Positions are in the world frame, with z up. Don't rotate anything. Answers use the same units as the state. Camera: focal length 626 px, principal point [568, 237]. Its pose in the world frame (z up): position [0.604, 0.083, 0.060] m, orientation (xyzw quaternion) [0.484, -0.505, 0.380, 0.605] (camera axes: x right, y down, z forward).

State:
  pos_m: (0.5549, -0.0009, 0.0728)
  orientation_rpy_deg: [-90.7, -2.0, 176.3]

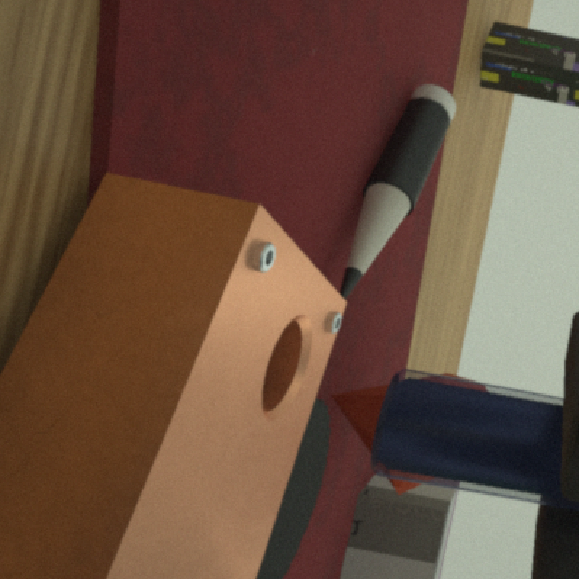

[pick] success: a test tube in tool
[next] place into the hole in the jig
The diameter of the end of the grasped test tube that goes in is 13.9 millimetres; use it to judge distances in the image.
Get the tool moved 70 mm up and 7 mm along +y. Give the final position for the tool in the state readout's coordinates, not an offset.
(0.5549, 0.0061, 0.1428)
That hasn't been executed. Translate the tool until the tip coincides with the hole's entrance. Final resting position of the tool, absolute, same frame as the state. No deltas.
(0.5476, -0.0218, 0.0507)
